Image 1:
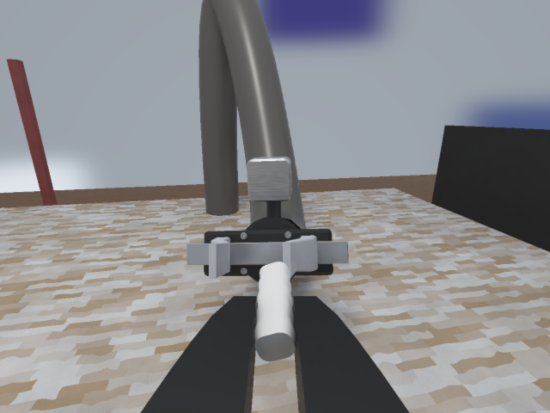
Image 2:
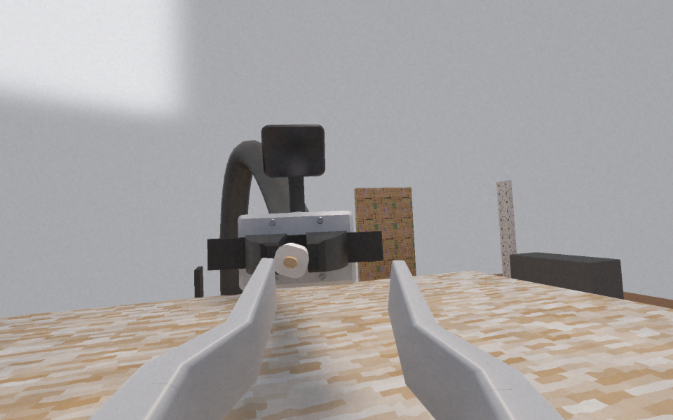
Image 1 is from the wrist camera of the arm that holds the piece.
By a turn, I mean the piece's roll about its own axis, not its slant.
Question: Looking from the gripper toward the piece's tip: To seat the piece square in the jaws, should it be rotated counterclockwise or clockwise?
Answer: Clockwise

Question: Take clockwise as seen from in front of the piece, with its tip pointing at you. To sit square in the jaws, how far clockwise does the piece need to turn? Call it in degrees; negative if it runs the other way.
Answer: -18.6

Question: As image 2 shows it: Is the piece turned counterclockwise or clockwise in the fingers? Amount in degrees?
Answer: 18.6° clockwise

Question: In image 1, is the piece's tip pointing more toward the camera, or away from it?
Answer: Away
